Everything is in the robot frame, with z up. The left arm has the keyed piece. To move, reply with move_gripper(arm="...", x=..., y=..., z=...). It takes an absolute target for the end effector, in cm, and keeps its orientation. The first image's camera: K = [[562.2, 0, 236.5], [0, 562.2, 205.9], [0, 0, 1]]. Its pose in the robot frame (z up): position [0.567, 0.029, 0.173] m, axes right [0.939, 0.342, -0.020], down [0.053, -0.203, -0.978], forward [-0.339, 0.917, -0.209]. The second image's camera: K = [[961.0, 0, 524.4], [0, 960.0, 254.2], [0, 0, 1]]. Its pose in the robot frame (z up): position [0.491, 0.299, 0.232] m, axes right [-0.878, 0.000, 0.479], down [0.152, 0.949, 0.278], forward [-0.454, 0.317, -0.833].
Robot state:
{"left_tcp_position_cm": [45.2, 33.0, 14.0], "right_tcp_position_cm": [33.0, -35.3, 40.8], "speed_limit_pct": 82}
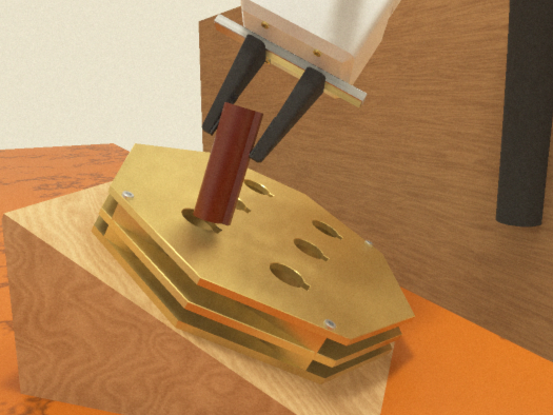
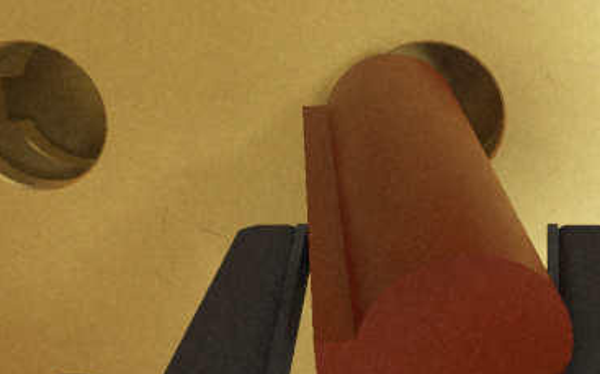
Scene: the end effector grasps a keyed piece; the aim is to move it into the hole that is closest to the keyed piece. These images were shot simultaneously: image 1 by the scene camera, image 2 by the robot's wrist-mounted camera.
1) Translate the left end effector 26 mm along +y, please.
move_gripper(arm="left", x=45.2, y=35.6, z=14.0)
